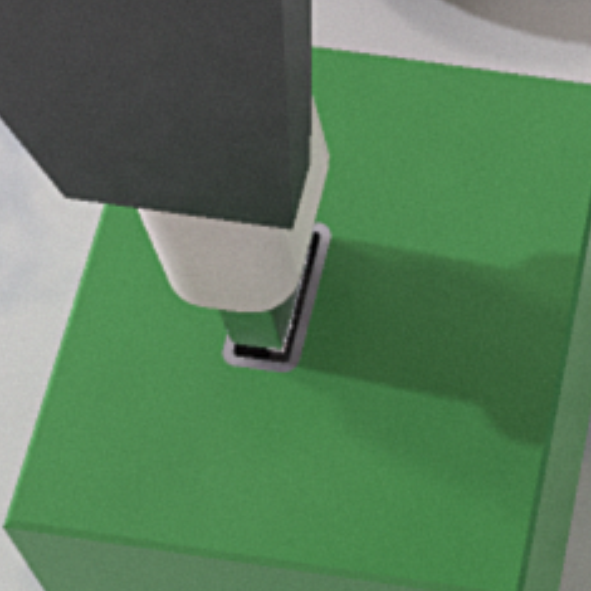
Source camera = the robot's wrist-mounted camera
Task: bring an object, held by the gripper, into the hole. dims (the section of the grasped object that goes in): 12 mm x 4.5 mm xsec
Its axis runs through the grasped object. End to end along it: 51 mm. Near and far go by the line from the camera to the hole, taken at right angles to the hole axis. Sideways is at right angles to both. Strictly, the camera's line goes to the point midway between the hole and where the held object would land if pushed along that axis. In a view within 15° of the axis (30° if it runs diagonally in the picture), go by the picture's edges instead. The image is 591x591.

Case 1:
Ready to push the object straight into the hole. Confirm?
Yes. It's lined up and straight, so guide it straight in.

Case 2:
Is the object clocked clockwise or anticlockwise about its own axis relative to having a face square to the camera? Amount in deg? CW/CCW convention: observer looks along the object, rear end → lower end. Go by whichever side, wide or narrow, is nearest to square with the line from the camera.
30.8° clockwise
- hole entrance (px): (277, 293)
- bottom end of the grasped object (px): (274, 281)
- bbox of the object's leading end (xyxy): [230, 214, 316, 351]
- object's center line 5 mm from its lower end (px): (264, 255)
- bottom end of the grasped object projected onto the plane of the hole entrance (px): (277, 293)
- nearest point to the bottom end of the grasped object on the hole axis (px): (274, 281)
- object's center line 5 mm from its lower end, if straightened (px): (266, 255)
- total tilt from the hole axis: 1.3°
